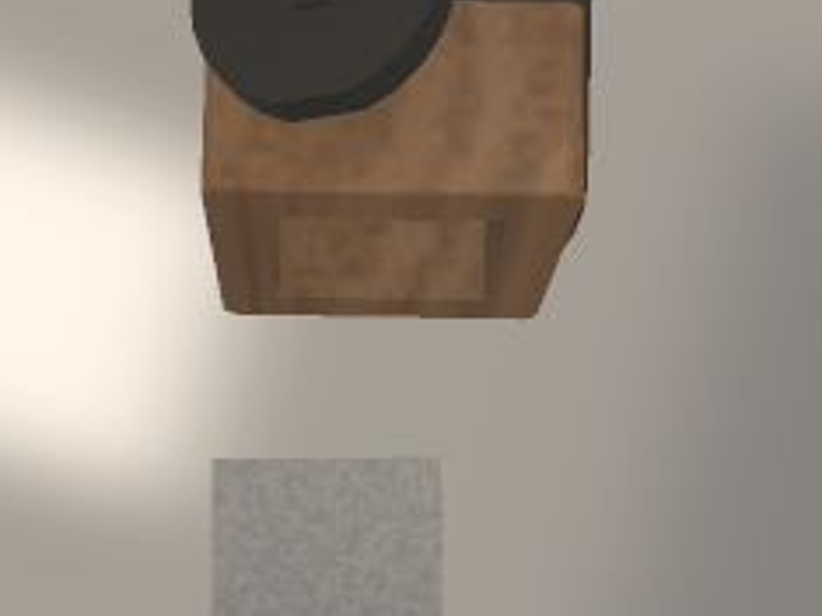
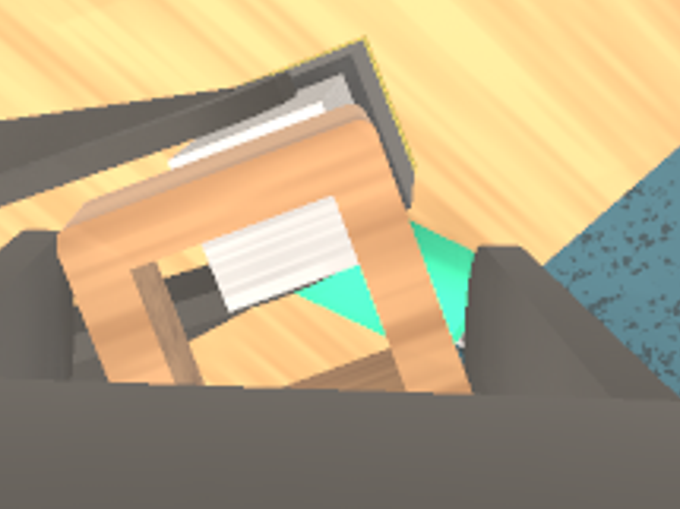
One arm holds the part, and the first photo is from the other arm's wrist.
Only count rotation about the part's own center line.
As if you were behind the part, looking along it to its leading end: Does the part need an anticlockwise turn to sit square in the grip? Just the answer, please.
No

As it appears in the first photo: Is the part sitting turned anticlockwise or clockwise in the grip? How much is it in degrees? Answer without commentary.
Clockwise, 22.4°

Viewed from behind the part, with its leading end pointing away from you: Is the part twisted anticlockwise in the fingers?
Yes
